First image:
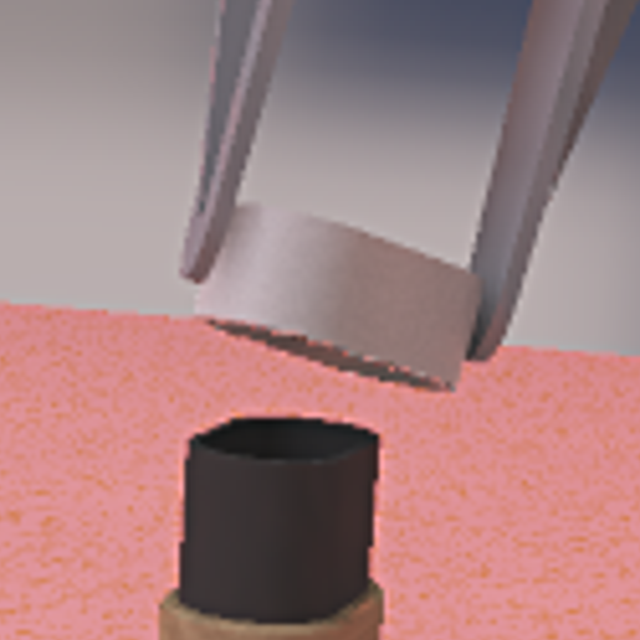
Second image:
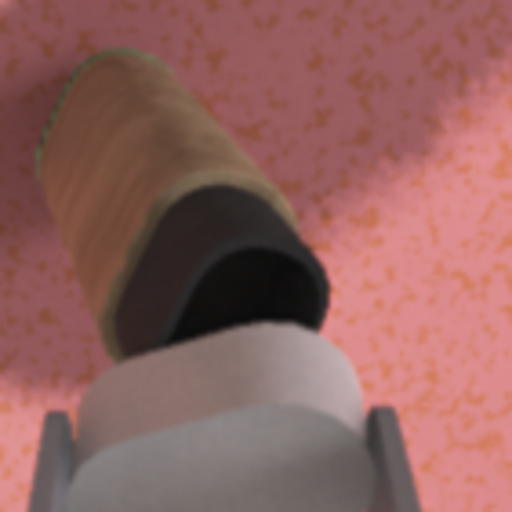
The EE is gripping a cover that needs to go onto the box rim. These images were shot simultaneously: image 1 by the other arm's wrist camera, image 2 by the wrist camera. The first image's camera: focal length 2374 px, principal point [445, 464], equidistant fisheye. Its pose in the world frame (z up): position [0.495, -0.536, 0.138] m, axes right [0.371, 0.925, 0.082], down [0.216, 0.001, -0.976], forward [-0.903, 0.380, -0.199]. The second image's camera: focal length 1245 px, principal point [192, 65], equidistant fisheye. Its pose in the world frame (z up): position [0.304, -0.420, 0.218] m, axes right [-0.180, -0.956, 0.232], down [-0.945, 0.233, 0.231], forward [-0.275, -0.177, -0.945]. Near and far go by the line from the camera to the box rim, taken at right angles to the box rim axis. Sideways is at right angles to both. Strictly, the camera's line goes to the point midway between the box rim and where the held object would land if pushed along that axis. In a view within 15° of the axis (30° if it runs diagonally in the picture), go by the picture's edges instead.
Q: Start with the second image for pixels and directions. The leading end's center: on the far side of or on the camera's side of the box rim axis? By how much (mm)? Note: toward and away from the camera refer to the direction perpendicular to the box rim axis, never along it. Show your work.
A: The second image: leading end at [218, 414], box rim at [236, 343]
The first image: leading end at [325, 356], box rim at [285, 438]
Let g be the gap along the axis, d the offset away from the second image's camera, and s the offset to the right in the second image
s ≈ -6.2 mm
In the second image it looks 6.2 mm out along the axis: 0.51 g + 0.86 d + 0.03 s = 6.2
In the first image it looks 10.3 mm out along the axis: 0.98 g + 0.16 d - 0.11 s = 10.3
Solving: g = 9.5 mm, d = 1.8 mm
So: Far side, 1.8 mm

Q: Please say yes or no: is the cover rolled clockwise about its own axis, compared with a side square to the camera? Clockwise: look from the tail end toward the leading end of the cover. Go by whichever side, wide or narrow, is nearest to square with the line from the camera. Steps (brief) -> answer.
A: Across its leading end, its midline runs from [86, 450] to [356, 374]
Square to the camera, that would run from [74, 417] to [362, 407]
So it's rolled about 18° counterclockwise
So: No

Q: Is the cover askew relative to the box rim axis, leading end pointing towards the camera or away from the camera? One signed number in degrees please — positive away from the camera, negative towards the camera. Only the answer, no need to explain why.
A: -6

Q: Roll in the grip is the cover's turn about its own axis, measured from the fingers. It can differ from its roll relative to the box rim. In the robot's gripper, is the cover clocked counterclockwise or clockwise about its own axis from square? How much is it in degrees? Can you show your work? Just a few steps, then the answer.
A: Across its leading end, its midline runs from [86, 450] to [356, 374]
Square in the fingers, that would run from [74, 415] to [361, 410]
So it's rolled about 20° counterclockwise
So: Counterclockwise, 20°

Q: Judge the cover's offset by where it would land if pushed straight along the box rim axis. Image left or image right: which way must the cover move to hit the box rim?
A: Image right

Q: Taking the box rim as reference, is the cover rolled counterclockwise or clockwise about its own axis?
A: Clockwise

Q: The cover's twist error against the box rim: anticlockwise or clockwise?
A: The twist error is clockwise.

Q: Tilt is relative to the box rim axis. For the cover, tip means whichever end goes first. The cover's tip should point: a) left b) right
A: a

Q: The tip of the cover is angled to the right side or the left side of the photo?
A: It is angled to the right side.
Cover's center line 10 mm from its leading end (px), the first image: [346, 276]
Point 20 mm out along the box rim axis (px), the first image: [297, 273]
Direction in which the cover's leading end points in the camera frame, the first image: [-0.25, 0.97, -0.06]
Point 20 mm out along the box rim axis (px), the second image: [283, 420]
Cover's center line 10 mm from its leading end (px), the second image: [220, 472]
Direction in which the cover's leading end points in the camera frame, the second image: [-0.01, -0.44, 0.90]
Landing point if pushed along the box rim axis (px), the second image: [199, 378]
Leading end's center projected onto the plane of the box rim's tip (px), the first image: [319, 432]
